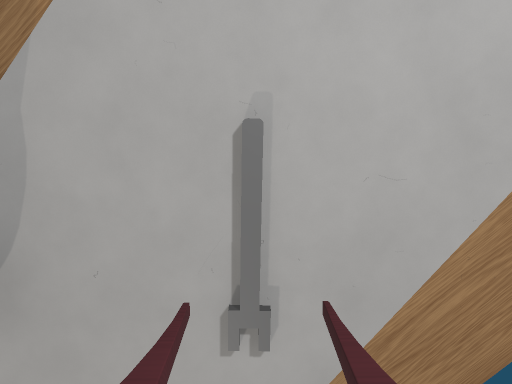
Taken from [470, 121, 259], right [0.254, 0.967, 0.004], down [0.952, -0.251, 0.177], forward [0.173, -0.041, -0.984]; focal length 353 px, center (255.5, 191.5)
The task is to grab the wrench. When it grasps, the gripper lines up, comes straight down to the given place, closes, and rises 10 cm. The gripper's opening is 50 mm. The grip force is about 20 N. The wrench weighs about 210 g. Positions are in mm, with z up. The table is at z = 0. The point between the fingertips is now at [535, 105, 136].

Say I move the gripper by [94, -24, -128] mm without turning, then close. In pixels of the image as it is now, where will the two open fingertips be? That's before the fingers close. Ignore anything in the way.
[224, 341] and [288, 340]

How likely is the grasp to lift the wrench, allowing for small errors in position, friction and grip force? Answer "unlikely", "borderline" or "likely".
borderline
